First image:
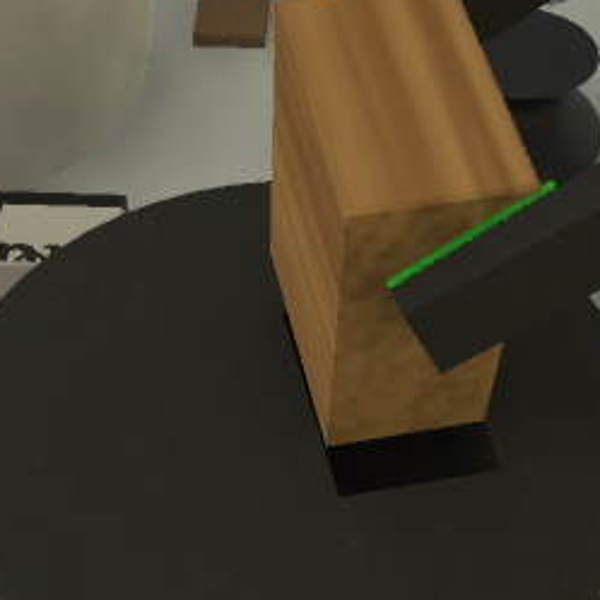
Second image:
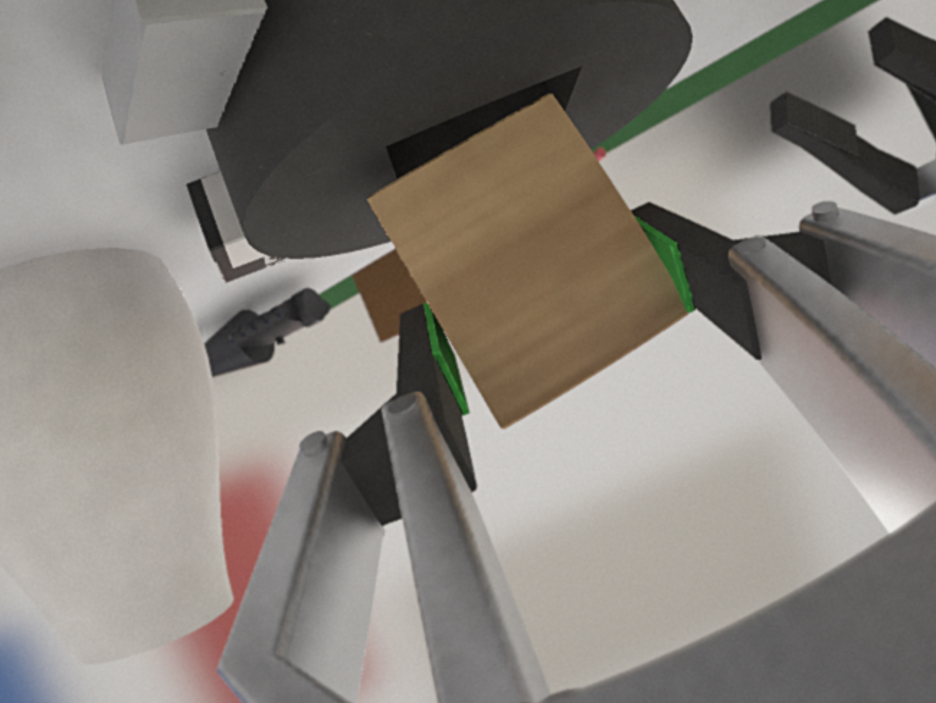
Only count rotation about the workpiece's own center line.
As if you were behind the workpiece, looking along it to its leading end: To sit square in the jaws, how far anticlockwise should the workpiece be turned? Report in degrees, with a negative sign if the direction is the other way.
+4
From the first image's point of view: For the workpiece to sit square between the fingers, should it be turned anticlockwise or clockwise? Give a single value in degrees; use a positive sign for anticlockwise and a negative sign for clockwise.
+4
